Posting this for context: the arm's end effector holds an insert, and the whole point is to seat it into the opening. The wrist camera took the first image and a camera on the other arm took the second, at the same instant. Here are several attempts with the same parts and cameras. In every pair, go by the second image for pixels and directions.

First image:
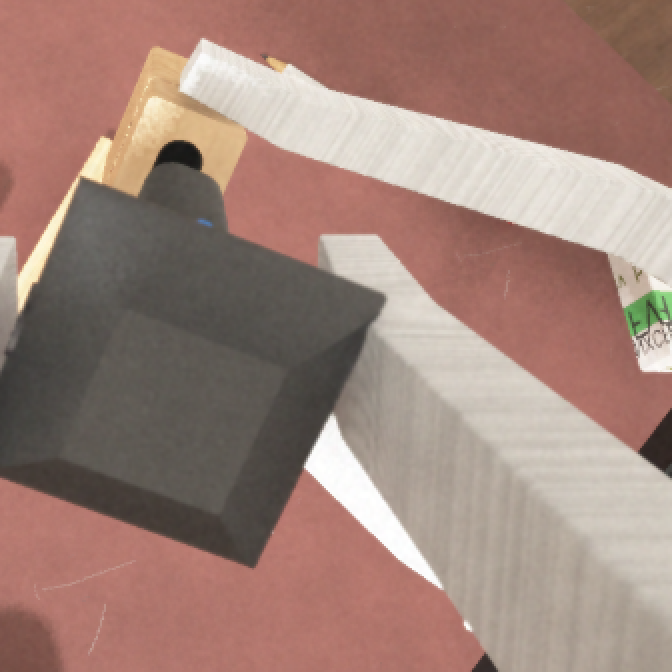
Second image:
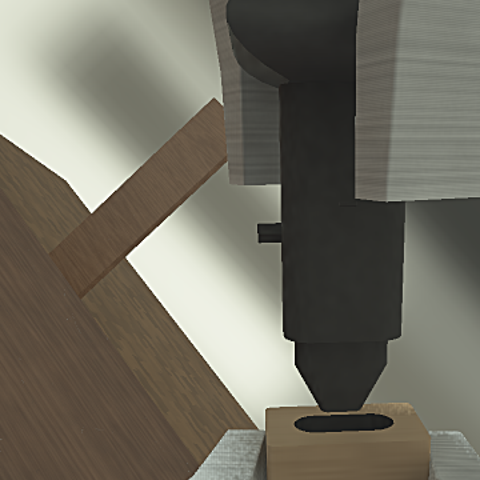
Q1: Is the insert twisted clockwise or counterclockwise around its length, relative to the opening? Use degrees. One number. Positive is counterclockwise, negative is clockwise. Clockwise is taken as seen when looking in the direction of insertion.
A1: 0
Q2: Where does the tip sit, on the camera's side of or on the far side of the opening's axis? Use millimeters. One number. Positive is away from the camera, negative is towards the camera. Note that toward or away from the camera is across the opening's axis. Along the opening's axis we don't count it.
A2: 0
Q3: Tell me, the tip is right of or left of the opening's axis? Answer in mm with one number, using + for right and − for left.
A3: -1
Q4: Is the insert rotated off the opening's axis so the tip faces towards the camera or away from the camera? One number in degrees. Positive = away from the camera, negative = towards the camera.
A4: 0

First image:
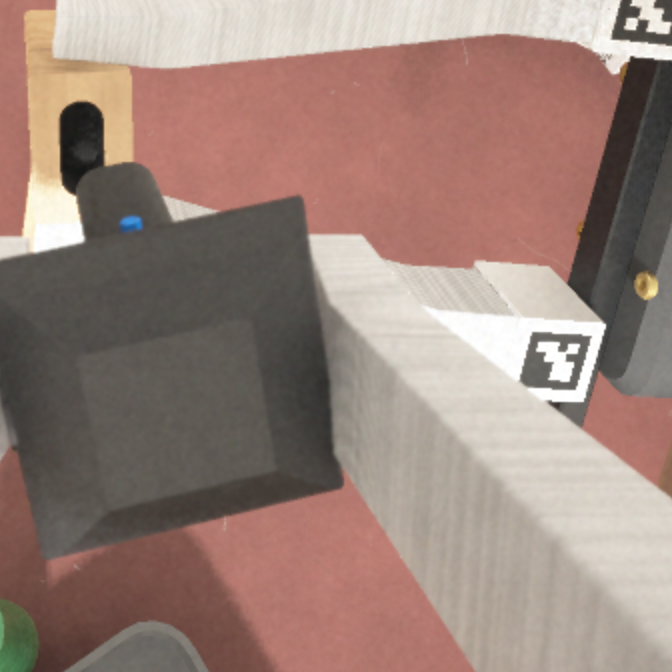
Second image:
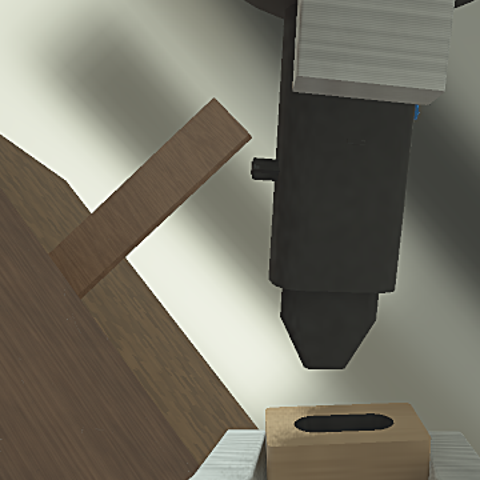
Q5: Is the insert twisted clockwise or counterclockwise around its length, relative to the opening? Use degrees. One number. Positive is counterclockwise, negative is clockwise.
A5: 9
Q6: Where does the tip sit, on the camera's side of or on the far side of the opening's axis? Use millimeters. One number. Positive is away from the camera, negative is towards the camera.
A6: -5
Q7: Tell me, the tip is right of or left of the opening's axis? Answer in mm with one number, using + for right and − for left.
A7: -3
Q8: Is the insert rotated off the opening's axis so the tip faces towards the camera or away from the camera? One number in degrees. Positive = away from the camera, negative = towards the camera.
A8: 0
